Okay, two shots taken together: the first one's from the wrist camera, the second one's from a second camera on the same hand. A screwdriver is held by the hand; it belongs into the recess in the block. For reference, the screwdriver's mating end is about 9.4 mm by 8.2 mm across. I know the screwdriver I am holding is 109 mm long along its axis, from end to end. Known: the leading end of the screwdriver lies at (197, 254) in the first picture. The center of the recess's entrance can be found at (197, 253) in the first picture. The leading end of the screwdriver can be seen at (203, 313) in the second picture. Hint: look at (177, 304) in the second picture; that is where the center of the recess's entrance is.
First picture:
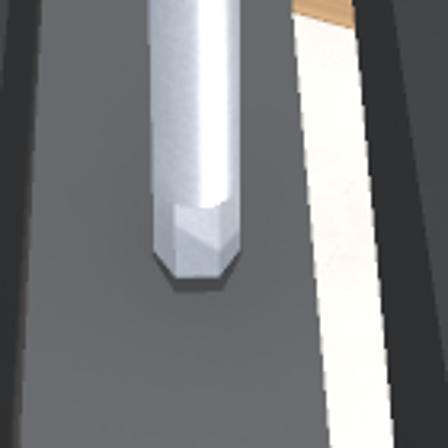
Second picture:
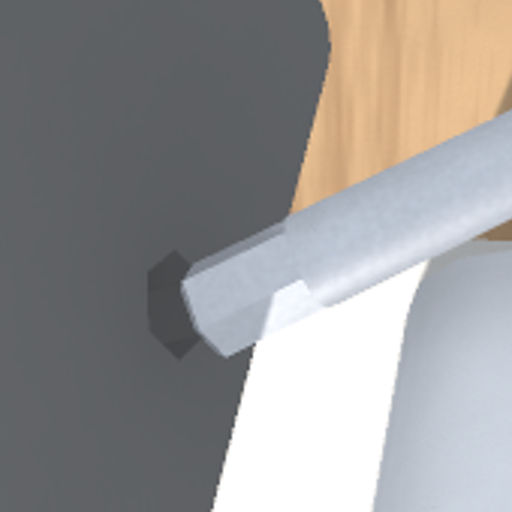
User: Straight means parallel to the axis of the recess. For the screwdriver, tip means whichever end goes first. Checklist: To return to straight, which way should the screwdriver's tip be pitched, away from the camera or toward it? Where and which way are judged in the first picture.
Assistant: The tip should be pitched 19° away from the camera.
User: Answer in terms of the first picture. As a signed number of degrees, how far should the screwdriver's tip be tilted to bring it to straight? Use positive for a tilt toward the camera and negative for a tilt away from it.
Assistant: -19°
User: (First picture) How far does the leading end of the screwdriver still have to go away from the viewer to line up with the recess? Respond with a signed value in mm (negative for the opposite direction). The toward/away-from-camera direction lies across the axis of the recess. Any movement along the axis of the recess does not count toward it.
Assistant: 1.8
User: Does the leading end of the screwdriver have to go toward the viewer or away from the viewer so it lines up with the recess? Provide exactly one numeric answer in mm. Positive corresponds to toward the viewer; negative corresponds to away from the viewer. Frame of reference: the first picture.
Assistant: -1.8
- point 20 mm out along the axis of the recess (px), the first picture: (196, 149)
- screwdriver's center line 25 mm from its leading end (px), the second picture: (461, 188)
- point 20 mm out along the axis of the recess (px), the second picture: (383, 258)
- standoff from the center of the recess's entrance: 3.1 mm
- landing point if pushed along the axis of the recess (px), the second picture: (171, 320)
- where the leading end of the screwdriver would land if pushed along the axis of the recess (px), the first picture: (197, 269)
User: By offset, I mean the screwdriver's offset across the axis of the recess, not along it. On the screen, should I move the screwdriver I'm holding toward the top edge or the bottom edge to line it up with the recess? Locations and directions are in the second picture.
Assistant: top
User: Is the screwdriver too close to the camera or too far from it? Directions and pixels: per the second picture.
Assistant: Too close
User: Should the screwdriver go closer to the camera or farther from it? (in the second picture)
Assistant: Farther
